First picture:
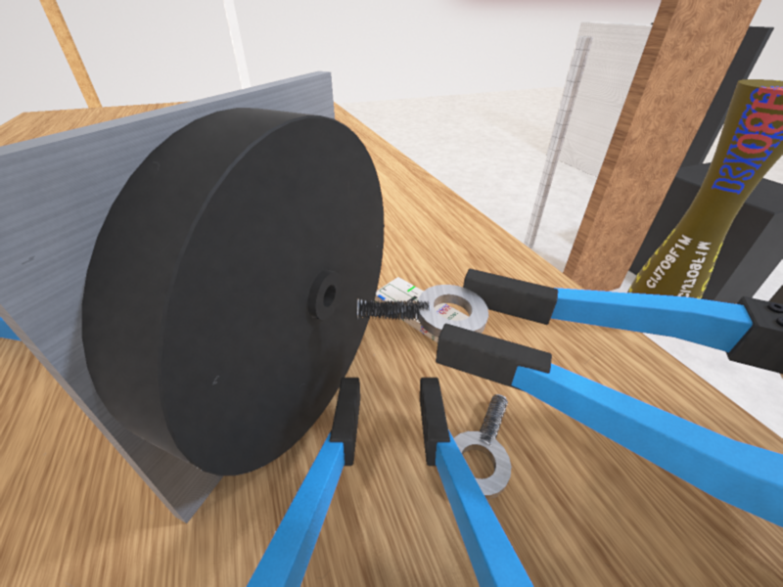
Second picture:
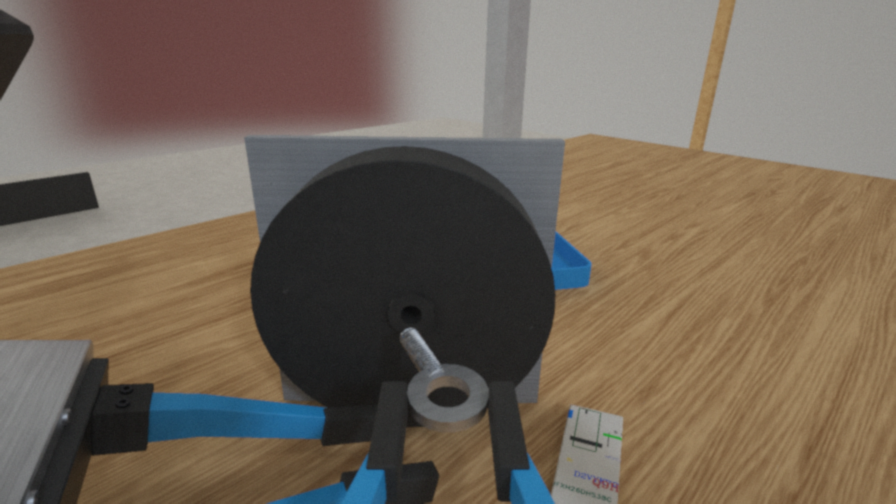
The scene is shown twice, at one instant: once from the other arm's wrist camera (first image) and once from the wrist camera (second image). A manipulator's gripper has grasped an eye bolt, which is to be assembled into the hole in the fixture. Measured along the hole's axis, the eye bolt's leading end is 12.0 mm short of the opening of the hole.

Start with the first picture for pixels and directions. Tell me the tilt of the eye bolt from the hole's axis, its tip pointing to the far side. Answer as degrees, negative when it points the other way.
-21
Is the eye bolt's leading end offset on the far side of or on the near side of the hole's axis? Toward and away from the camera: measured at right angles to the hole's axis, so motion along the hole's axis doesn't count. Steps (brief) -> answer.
The first picture: tip at x=357, y=309, hole at x=329, y=296
The second picture: tip at x=408, y=335, hole at x=411, y=315
Let g be the gap along the axis, d the offset away from the first picture's camera, and s the offset downward in the first picture
s ≈ 1.8 mm
In the first picture it looks 11.3 mm out along the axis: 0.89 g + 0.45 d = 11.3
In the second picture it looks 0.1 mm across the axis (right is positive): 0.79 d - 0.61 s = 0.1
Solving: g = 11.9 mm, d = 1.5 mm
=> Far side
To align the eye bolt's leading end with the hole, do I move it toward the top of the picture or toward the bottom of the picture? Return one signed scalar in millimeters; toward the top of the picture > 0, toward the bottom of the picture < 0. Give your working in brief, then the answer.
Tip at x=357, y=309, hole at x=329, y=296
Gap along the axis ≈ 12.0 mm
Pushed straight in, it lands at x=329, y=300
Its miss has a component of 4.6 px toward the bottom of the picture
Scale that way ≈ 2.58 px/mm
Offset = 4.6 / 2.58 = 1.8 mm
=> 1.8
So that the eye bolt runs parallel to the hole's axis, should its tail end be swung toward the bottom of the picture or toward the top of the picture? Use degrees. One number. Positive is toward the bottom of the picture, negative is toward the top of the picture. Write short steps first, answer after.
Tip at x=357, y=309
50 mm back along its center line: x=485, y=312
If it were straight, that would be at x=489, y=348
The difference has a component of 35.7 px toward the top of the picture
At about 2.75 px/mm, that's 35.7 / 2.75 = 13.0 mm
Its tail end leans asin(13.0 / 50) = 15° that way, so its tip points toward the bottom of the picture
=> 15
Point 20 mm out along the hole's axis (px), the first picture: x=376, y=309
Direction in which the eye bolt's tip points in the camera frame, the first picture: [-1.00, -0.03, -0.07]
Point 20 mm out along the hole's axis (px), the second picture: x=407, y=342
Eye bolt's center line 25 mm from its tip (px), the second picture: x=434, y=375
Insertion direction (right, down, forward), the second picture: [0.00, -0.40, 0.92]
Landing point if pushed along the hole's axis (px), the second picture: x=410, y=319
